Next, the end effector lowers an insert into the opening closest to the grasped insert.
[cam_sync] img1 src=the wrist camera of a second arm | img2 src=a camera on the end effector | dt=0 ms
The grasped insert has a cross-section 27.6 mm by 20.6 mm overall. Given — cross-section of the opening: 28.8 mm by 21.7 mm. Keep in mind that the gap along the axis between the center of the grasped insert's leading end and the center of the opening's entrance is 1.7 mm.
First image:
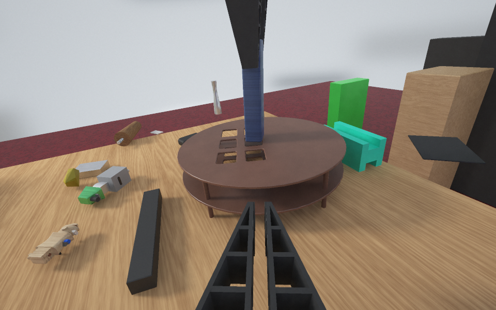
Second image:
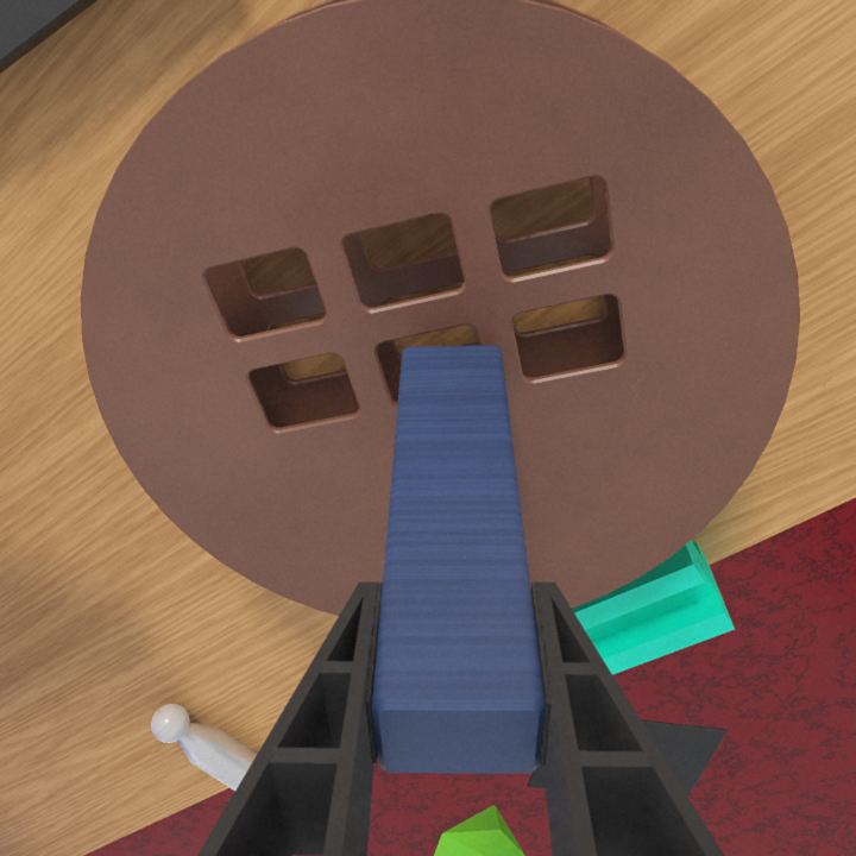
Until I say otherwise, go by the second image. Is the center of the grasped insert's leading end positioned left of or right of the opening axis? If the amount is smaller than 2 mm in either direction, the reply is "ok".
right

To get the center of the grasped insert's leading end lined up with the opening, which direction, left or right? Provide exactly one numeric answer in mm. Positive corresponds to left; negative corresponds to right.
6

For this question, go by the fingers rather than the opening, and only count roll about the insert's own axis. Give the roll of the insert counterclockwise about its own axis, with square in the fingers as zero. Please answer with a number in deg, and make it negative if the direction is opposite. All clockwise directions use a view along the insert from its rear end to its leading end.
0.0

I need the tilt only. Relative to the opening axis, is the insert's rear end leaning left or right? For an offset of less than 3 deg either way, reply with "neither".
neither

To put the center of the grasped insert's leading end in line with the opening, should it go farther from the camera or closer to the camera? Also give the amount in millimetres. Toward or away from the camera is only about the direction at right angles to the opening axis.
1 mm closer

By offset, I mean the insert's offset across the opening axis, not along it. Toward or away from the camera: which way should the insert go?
Toward the camera

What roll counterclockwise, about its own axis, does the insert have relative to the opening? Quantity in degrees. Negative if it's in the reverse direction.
-12.2

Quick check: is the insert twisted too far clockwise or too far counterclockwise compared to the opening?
clockwise
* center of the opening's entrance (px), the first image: (253, 141)
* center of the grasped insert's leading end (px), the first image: (255, 138)
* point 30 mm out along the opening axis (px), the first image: (251, 118)
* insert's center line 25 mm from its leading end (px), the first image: (254, 119)
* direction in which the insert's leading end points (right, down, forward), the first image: [0.04, 0.90, 0.44]
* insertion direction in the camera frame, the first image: [0.08, 0.89, 0.44]
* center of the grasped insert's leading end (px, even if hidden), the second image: (452, 375)
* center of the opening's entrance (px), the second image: (432, 368)
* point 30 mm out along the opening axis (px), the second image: (430, 425)
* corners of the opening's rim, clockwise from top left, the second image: (373, 345), (474, 323), (489, 390), (394, 408)
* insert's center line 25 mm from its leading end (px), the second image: (452, 426)
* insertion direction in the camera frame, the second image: [0.04, -0.55, 0.83]
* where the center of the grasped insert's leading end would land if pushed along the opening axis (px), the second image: (452, 372)
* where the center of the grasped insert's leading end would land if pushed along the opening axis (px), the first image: (255, 139)
